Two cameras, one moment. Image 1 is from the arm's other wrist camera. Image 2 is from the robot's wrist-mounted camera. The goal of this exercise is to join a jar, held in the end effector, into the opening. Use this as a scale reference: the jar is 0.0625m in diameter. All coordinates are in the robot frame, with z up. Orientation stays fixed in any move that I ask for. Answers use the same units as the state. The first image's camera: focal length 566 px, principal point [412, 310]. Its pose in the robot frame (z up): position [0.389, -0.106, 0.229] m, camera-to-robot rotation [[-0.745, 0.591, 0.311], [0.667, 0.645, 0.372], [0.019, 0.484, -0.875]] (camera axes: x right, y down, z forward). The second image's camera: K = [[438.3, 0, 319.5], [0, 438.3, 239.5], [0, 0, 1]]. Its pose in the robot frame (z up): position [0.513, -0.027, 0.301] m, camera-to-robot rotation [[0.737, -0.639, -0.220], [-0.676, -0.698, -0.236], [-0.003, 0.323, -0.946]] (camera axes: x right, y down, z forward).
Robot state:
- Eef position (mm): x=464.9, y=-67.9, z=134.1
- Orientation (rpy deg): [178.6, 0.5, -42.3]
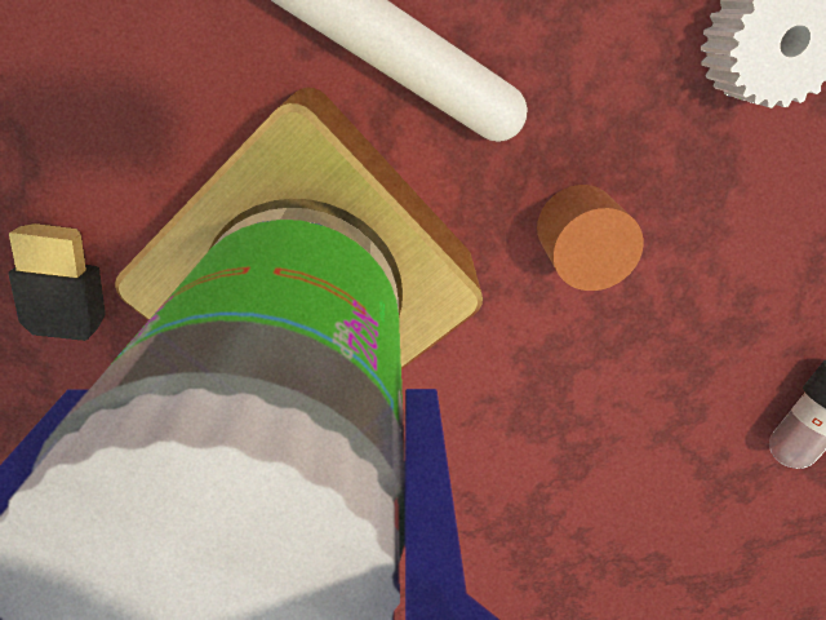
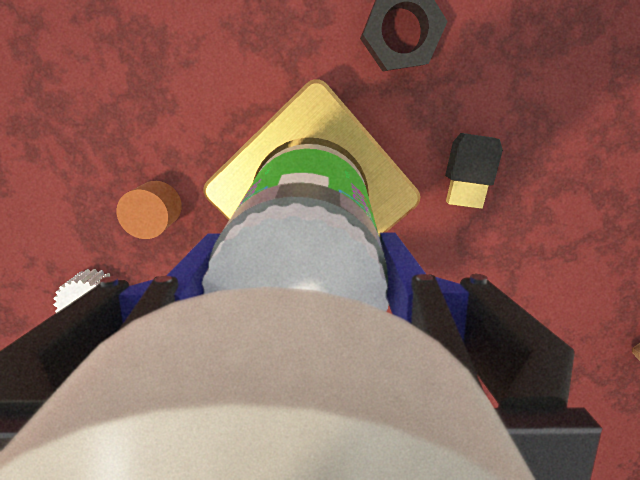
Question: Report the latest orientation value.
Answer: [178.6, 0.5, -42.3]

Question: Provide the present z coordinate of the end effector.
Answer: 134.1

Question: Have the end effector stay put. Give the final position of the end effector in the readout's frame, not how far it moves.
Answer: x=464.9, y=-67.9, z=134.1

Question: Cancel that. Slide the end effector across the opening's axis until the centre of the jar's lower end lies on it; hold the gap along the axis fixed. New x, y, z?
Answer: x=465.3, y=-67.5, z=134.1
